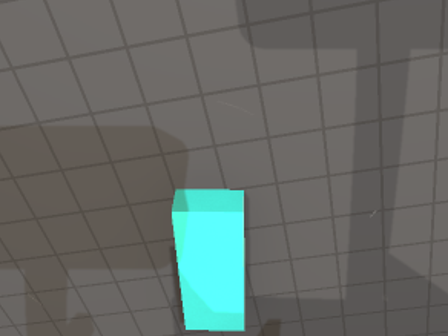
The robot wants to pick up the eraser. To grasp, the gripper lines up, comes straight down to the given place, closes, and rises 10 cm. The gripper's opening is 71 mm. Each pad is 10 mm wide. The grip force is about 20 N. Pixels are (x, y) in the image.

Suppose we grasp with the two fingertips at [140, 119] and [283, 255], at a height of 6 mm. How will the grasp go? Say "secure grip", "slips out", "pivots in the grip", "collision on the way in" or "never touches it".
slips out
